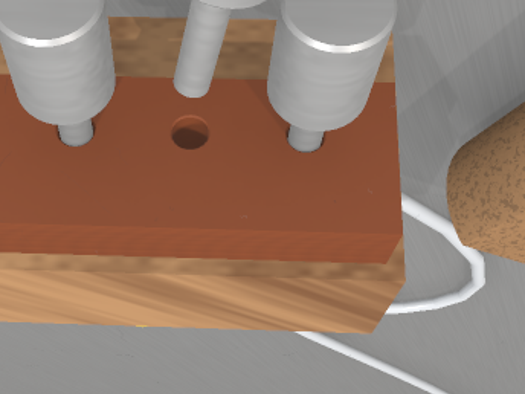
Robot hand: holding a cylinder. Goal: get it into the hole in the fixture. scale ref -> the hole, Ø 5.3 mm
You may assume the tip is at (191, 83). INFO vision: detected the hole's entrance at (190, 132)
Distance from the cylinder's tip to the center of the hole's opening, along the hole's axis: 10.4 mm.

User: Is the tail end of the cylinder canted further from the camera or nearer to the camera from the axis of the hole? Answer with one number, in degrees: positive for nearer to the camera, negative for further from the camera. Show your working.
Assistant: If it were straight, the cylinder would be seen about 39° from end-on
It's seen about 45° from end-on
Its tail end leans 45 - 39 = 6° further from the camera, so its tip points nearer to the camera
Answer: -6
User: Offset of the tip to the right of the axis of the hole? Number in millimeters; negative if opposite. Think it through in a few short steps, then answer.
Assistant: Tip at (191, 83), hole at (190, 132)
Gap along the axis ≈ 10.4 mm
Pushed straight in, it lands at (190, 132)
Its miss has a component of 0.5 px to the right
Scale that way ≈ 7.03 px/mm
Offset = 0.5 / 7.03 = 0.1 mm
Answer: 0.1
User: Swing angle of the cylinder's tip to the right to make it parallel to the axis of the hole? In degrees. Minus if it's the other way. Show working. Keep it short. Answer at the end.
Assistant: Tip at (191, 83)
10 mm back along its center line: (207, 20)
If it were straight, that would be at (192, 26)
The difference has a component of 15.3 px to the right
At about 8.53 px/mm, that's 15.3 / 8.53 = 1.8 mm
Its tail end leans asin(1.8 / 10) = 10° that way, so its tip points to the left
Answer: 10
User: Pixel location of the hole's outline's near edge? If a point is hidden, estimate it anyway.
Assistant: (189, 148)
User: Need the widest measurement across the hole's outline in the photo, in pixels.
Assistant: 37
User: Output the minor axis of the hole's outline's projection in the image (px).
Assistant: 32
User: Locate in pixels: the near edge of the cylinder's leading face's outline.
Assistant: (191, 97)
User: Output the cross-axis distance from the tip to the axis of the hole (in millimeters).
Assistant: 0.1
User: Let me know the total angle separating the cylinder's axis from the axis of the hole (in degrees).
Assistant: 12
